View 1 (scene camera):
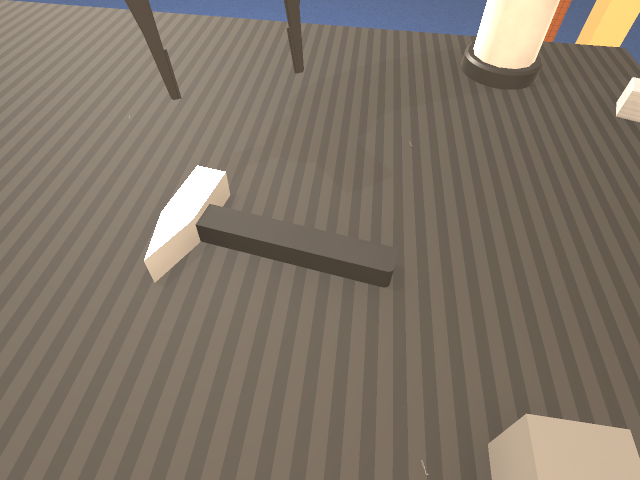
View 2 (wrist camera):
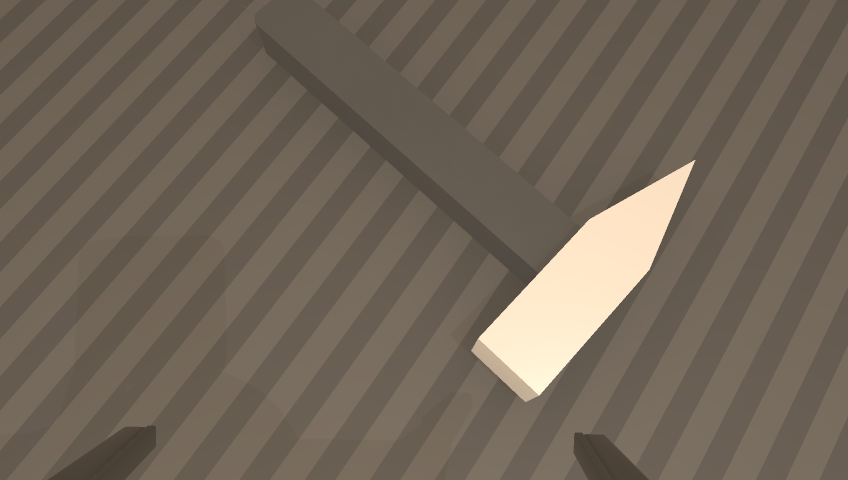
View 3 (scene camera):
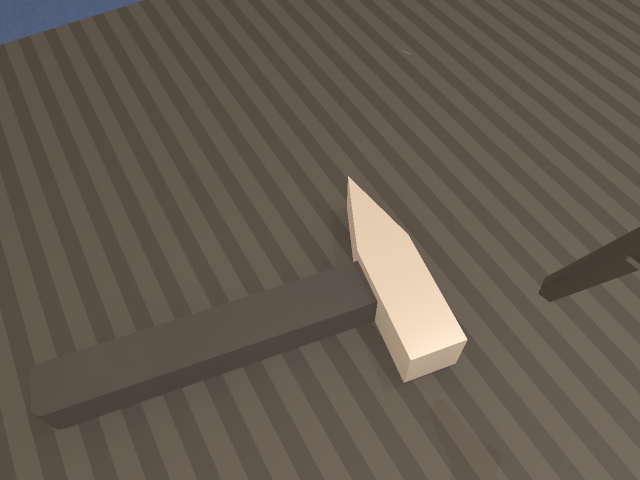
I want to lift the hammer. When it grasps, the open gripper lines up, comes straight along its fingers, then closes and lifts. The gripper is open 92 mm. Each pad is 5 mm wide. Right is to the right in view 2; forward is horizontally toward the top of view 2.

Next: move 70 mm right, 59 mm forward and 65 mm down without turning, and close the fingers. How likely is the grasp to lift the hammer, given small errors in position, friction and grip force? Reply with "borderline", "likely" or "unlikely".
borderline
